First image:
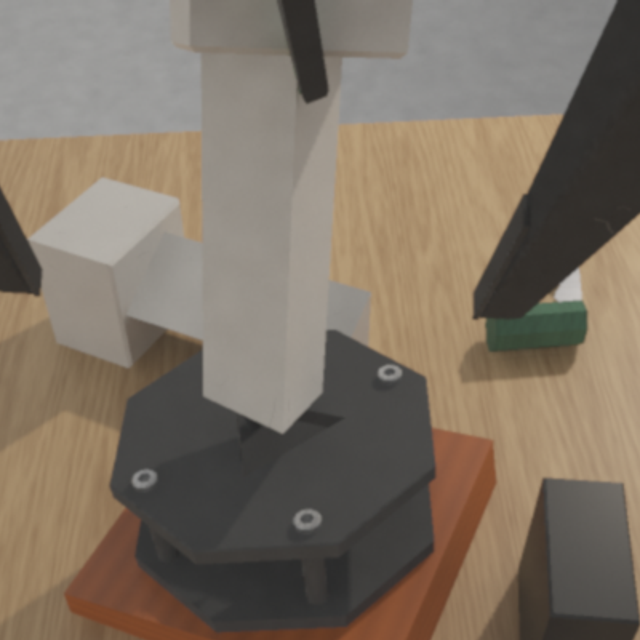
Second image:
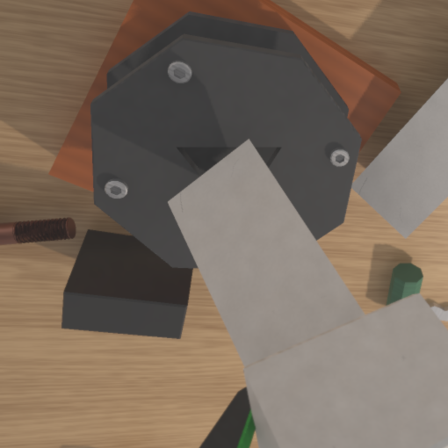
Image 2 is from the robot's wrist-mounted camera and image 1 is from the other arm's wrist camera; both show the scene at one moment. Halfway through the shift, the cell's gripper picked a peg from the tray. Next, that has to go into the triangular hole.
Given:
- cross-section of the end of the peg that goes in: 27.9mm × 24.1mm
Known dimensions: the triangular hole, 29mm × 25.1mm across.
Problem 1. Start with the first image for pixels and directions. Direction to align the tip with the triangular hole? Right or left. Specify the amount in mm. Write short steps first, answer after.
Tip at (269, 406), triangular hole at (274, 429)
Gap along the axis ≈ 8.0 mm
Pushed straight in, it lands at (273, 433)
Its miss has a component of 0.9 px left
Scale that way ≈ 4.33 px/mm
Offset = 0.9 / 4.33 = 0.2 mm
=> right, 0.2 mm
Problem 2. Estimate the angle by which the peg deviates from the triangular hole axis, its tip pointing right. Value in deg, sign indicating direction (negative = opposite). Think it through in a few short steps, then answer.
Tip at (269, 406)
50 mm back along its center line: (276, 163)
If it were straight, that would be at (235, 195)
The difference has a component of 47.8 px right
At about 5.28 px/mm, that's 47.8 / 5.28 = 9.1 mm
Its back end leans asin(9.1 / 50) = 10° that way, so its tip points left
=> -10
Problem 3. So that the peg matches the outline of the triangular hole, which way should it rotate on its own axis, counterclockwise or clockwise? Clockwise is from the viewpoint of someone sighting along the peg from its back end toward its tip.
clockwise
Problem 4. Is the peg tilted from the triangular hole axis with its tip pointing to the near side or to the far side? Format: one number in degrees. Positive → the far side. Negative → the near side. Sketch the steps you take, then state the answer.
If it were straight, the peg would be seen about 50° from end-on
It's seen about 70° from end-on
Its back end leans 70 - 50 = 20° to the far side, so its tip points to the near side
=> -20
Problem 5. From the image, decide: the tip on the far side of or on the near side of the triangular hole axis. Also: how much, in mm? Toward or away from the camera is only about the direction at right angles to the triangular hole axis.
near side, 1.5 mm
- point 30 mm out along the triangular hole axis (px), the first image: (256, 319)
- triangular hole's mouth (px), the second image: (231, 172)
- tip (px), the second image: (226, 185)
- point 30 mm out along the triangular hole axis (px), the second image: (231, 227)
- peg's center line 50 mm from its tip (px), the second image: (298, 312)
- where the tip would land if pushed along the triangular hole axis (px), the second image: (226, 172)
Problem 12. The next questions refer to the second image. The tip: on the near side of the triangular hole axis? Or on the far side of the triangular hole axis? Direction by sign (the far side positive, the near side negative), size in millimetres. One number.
-0.1
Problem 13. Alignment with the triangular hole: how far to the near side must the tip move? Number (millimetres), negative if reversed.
-0.1
